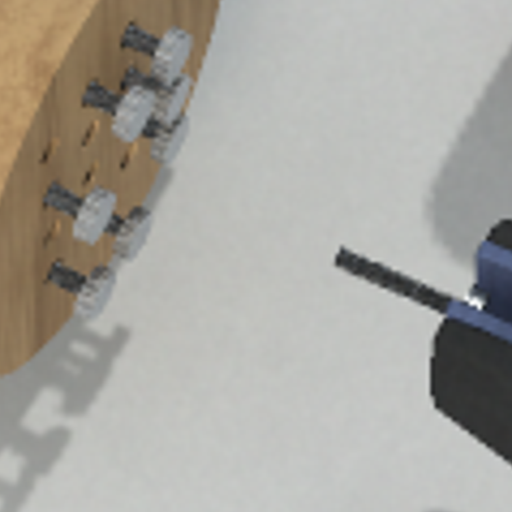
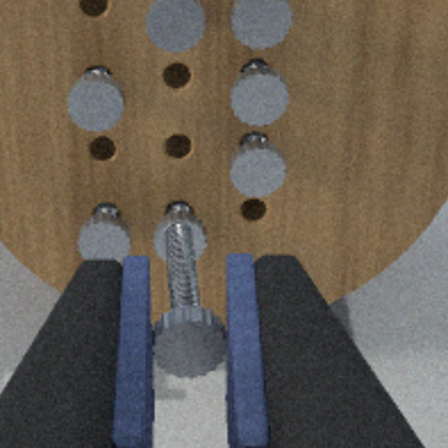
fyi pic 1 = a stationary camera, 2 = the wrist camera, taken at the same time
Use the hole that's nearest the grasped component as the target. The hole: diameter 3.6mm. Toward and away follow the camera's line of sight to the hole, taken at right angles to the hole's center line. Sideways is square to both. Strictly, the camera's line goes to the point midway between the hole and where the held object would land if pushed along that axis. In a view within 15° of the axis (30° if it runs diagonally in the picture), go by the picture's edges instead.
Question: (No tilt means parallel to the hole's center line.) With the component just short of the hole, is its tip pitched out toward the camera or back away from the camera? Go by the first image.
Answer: Out toward the camera
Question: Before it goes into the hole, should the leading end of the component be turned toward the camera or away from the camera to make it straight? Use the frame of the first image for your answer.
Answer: away
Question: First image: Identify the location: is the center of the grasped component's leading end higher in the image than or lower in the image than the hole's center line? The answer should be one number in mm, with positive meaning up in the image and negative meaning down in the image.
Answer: -0.4
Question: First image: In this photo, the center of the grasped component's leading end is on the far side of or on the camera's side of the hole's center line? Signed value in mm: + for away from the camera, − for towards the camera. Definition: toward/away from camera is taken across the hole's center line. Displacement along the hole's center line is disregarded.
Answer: 0.8
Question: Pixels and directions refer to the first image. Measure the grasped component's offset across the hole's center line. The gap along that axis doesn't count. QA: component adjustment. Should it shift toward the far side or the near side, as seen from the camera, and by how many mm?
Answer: Near side, 0.8 mm
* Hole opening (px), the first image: [90, 134]
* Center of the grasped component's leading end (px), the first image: [336, 256]
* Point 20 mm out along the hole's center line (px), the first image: [221, 197]
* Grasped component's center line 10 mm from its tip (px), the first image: [406, 287]
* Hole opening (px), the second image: [177, 76]
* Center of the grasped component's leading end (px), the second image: [177, 232]
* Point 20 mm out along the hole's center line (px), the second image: [177, 149]
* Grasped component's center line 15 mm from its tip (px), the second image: [186, 316]
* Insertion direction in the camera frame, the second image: [0.07, -0.62, 0.78]
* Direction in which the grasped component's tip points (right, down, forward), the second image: [0.02, -0.64, 0.77]
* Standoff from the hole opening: 37.2 mm
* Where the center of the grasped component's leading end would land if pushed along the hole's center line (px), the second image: [177, 83]
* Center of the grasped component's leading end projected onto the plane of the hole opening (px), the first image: [90, 137]
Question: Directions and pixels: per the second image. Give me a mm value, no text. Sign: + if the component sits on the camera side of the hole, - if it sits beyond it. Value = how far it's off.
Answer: -0.9
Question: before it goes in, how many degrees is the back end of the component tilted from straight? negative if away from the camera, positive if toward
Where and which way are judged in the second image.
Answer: -2°
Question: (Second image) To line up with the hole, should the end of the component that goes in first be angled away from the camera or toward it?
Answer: away
